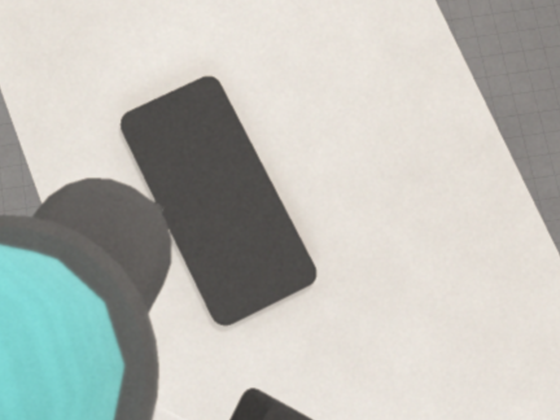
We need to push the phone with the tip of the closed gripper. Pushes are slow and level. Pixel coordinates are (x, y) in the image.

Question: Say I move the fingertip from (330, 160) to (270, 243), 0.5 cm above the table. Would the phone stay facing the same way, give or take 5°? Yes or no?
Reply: No
